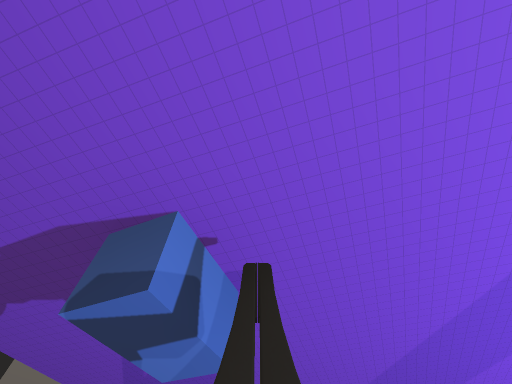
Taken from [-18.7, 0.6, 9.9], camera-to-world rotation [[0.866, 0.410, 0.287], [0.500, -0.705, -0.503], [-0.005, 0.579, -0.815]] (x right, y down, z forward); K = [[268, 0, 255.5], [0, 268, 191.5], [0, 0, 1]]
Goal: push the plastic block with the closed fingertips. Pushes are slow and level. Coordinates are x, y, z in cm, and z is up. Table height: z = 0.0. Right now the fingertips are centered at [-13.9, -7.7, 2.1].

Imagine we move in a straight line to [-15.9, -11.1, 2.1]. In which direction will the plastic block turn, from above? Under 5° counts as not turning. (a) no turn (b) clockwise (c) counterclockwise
a
